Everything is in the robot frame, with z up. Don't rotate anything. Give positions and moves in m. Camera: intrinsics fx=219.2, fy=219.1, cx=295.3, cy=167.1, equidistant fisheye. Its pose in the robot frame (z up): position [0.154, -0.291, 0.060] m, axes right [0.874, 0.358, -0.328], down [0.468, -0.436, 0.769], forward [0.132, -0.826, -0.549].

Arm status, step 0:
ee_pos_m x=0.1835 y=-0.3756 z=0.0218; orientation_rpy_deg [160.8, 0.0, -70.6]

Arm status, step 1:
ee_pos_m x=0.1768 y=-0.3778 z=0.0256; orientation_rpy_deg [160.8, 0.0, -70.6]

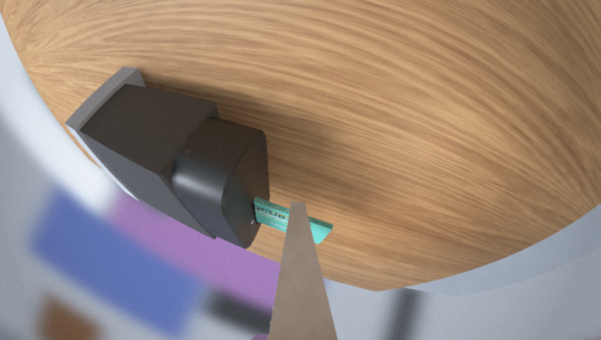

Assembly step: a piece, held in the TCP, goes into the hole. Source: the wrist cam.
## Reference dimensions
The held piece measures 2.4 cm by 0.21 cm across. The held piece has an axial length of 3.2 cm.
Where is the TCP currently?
x=0.1768 y=-0.3778 z=0.0256

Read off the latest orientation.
[160.8, 0.0, -70.6]

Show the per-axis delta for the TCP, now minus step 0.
x=-0.0067 y=-0.0022 z=0.0038
